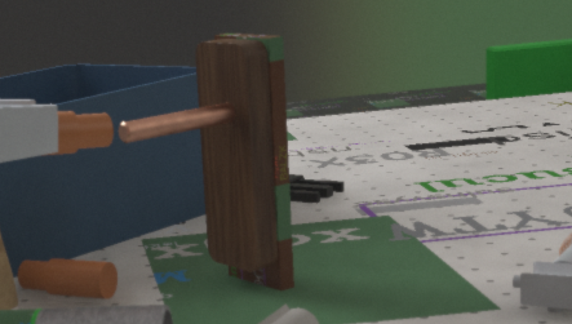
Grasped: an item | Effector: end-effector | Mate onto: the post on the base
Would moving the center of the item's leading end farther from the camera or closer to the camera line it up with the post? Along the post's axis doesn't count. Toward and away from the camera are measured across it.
Farther
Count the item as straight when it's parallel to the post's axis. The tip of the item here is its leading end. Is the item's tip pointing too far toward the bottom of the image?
Yes
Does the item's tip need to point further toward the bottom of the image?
No
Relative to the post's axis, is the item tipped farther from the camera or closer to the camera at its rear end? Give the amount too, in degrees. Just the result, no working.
Farther, 6 degrees
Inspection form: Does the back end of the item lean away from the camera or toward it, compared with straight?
The back end leans 6° away from the camera.
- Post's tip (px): (123, 133)
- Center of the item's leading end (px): (106, 129)
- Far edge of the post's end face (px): (118, 133)
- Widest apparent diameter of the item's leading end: 34 px
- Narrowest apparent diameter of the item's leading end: 14 px
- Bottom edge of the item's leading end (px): (108, 146)
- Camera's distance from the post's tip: 47.7 cm
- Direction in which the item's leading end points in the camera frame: [0.91, -0.11, 0.39]
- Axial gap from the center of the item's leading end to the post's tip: 7.8 mm
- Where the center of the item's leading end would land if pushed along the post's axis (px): (125, 126)
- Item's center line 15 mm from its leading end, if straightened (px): (69, 136)
